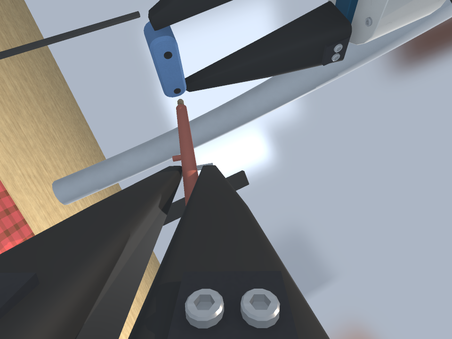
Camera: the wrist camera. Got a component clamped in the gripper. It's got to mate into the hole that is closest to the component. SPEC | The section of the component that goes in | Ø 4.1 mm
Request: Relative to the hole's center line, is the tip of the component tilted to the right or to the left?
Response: right
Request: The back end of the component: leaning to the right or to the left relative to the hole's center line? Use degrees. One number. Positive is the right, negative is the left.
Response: -8.9
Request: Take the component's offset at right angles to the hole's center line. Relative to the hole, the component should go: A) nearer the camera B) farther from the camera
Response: A
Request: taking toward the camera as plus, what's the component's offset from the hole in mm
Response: -5.9 mm
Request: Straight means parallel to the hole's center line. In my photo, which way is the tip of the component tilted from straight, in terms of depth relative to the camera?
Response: Away from the camera
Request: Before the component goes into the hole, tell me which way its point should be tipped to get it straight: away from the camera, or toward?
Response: Toward
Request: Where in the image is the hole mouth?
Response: (177, 91)
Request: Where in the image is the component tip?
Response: (180, 100)
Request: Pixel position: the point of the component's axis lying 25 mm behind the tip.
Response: (184, 129)
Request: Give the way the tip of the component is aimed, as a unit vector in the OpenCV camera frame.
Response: [-0.19, -0.84, 0.51]
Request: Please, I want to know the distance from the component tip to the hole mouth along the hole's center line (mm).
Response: 3.0 mm
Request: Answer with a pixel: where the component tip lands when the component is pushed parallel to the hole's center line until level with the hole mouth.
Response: (179, 97)
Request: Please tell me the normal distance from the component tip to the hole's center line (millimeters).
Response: 5.9 mm
